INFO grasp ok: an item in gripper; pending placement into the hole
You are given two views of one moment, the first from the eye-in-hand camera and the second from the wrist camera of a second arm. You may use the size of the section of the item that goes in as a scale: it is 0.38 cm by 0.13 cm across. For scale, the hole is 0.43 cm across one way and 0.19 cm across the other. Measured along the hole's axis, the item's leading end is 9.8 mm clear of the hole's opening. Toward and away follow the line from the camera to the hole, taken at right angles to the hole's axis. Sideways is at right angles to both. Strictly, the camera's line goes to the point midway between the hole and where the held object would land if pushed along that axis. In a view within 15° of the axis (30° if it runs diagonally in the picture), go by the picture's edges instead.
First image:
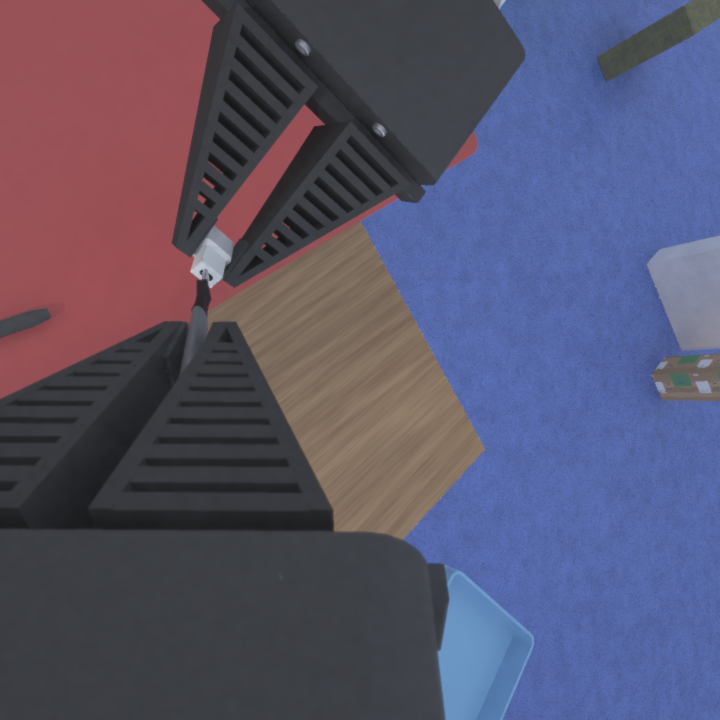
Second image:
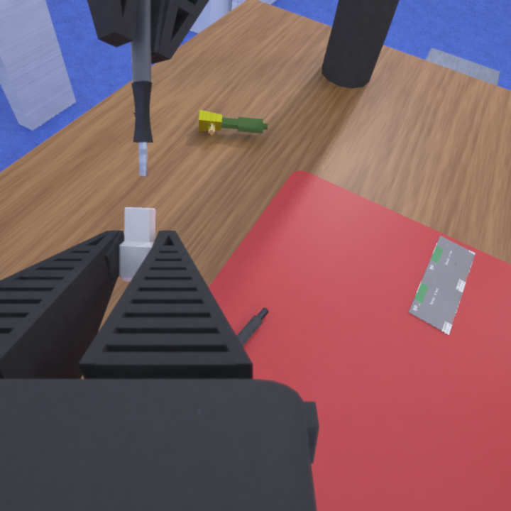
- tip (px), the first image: (206, 274)
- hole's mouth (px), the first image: (206, 275)
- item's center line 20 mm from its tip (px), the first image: (201, 307)
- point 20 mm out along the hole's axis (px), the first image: (196, 311)
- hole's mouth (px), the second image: (140, 207)
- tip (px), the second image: (143, 175)
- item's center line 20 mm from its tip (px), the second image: (142, 107)
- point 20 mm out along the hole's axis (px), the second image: (141, 145)
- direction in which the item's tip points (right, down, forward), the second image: [-0.04, 0.97, 0.22]
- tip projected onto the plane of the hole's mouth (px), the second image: (143, 207)
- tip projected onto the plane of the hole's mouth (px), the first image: (210, 258)
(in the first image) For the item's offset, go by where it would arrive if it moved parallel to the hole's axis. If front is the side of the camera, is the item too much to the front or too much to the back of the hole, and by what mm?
Too much to the front, 6.5 mm.
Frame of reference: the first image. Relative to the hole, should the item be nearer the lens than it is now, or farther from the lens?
Farther
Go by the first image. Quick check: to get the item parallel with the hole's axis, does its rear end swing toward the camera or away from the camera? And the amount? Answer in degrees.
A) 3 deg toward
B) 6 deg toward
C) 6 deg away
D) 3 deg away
C
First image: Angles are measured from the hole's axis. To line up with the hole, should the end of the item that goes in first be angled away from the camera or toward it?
toward
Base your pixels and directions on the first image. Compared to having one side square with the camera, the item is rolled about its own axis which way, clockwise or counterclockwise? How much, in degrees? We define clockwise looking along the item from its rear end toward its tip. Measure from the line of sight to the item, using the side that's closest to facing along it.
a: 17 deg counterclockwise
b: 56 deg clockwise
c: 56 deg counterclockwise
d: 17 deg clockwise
a
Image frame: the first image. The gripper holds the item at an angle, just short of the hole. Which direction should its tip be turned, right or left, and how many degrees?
Right, 3 degrees
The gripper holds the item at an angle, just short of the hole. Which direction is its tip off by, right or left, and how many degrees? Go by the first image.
Left, 3 degrees
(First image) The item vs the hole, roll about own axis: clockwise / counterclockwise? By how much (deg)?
clockwise, 39 deg
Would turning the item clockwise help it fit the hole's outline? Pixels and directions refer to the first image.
No.
